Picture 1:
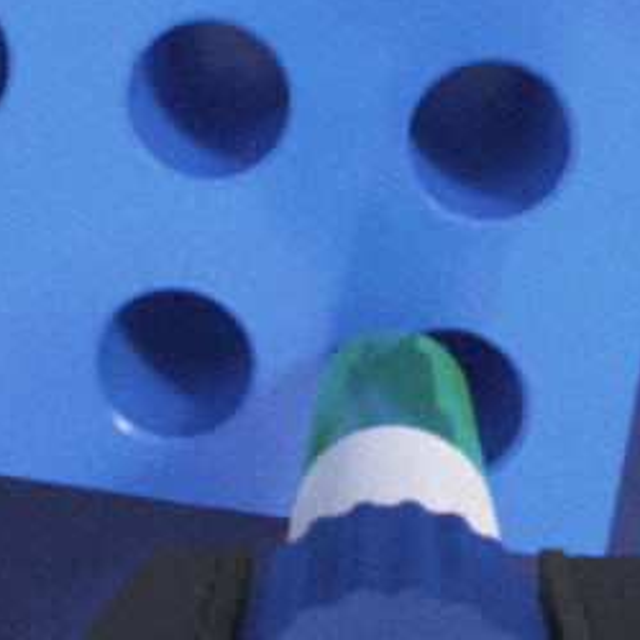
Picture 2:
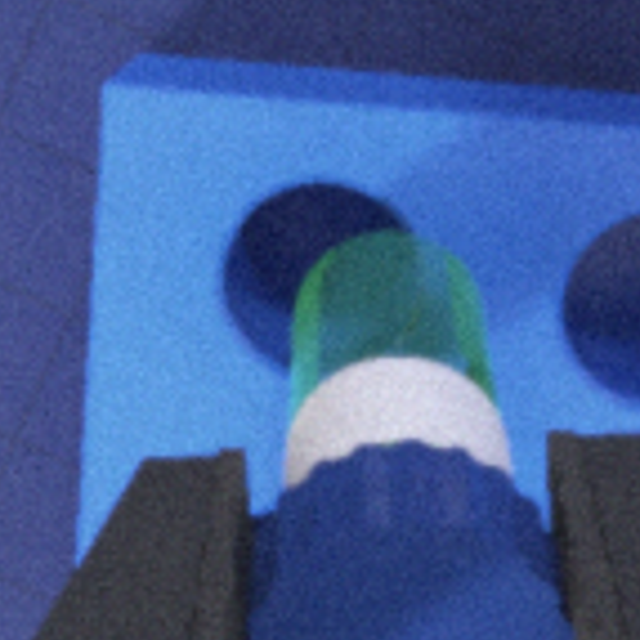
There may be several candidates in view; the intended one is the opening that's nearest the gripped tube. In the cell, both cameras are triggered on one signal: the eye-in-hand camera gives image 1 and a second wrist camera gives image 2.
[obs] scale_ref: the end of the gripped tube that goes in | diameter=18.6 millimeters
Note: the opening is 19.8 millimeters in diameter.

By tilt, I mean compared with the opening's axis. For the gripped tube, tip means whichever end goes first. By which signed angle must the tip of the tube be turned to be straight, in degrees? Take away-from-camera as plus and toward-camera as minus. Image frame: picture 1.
-9°

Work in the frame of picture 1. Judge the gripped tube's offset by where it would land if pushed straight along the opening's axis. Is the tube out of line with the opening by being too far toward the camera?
Yes

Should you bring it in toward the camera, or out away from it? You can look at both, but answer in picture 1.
Out away from it

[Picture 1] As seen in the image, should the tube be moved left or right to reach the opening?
Right

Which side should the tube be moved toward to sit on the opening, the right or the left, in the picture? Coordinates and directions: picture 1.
right
